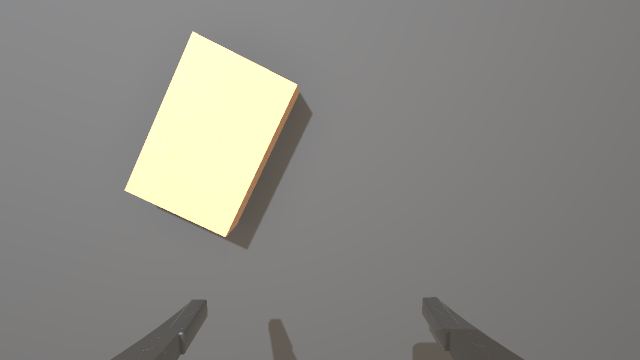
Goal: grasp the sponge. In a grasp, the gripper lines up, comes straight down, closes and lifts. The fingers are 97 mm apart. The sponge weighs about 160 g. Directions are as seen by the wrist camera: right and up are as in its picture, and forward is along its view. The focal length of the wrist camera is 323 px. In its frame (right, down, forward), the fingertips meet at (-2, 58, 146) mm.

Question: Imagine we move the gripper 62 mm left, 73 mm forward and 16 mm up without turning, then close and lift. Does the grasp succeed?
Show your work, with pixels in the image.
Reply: Open fingertips: (153, 241) and (297, 240)
Their height above the table: 9 mm
Way in: clear.
Between the pads: nothing. They close 6 mm to the side of it.
Answer: No
